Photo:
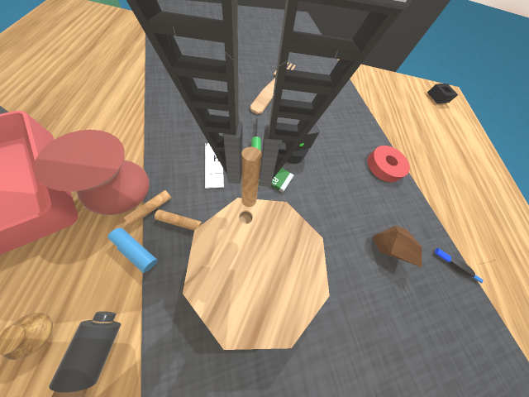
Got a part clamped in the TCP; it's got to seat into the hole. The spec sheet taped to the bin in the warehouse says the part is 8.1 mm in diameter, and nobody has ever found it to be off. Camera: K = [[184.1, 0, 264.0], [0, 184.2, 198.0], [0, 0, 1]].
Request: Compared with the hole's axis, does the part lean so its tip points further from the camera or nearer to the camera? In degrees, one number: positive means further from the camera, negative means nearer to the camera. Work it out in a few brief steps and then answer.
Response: Tip at [249, 200]
30 mm back along its center line: [251, 161]
If it were straight, that would be at [254, 170]
The difference has a component of 9.0 px further from the camera
At about 2.0 px/mm, that's 9.0 / 2.0 = 4.5 mm
Its top leans asin(4.5 / 30) = 9° that way, so its tip points nearer to the camera
Final answer: -9
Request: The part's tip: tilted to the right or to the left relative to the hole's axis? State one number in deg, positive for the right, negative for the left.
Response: 4
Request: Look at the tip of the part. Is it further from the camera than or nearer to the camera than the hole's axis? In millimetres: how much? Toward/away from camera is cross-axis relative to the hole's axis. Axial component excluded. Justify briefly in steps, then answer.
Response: Tip at [249, 200], hole at [245, 217]
Gap along the axis ≈ 27.2 mm
Pushed straight in, it lands at [245, 216]
Its miss has a component of 0.4 px further from the camera
Scale that way ≈ 1.39 px/mm
Offset = 0.4 / 1.39 = 0.3 mm
Final answer: further, 0.3 mm
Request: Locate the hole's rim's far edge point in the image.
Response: [247, 211]
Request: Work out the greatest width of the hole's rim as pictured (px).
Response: 13 px
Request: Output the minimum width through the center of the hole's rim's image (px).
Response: 12 px
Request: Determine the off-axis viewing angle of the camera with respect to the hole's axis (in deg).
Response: 19°
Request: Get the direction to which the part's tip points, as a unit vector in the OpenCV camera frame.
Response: [-0.10, 0.56, 0.82]
